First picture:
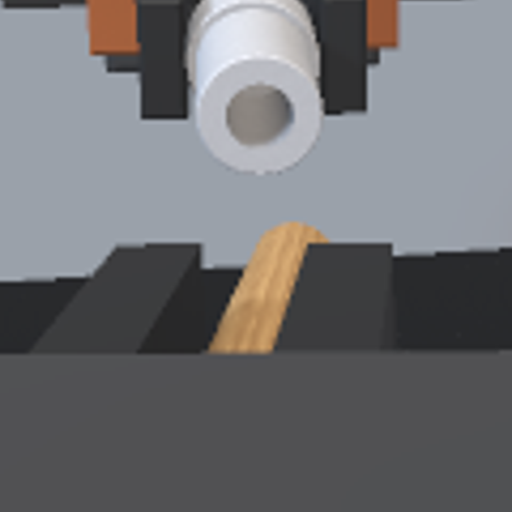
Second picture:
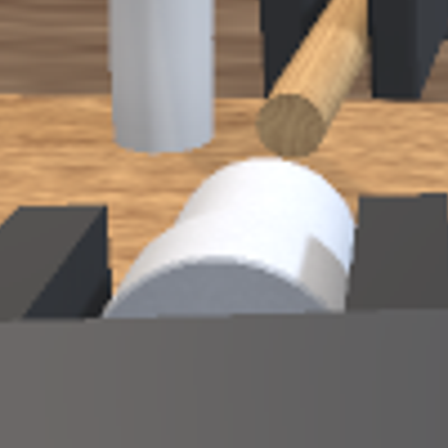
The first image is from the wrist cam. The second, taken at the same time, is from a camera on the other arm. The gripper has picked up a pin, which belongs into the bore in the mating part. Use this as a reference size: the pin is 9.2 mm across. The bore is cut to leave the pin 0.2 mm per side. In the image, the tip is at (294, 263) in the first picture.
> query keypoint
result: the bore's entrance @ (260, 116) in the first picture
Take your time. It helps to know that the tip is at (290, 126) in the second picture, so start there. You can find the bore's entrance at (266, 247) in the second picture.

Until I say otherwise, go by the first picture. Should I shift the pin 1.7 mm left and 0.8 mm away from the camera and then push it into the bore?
Not yet. Swing the pin's rear end 7.0° right and 9.3° away from the camera, pivoting on its tip. Then make that move, and guide it straight in.
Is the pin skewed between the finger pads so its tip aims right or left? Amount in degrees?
0.0°
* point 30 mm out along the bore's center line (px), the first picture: (269, 188)
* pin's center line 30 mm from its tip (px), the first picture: (266, 343)
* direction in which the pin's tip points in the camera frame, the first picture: [0.01, -0.21, 0.98]
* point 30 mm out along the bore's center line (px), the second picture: (288, 179)
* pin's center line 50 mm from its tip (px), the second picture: (353, 19)
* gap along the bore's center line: 56.8 mm
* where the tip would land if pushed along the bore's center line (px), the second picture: (249, 238)
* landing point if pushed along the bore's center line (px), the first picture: (271, 109)
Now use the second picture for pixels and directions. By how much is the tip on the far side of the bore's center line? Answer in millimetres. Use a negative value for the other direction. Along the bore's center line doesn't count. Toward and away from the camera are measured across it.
-0.3
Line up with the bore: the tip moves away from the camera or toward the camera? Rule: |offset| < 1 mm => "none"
none
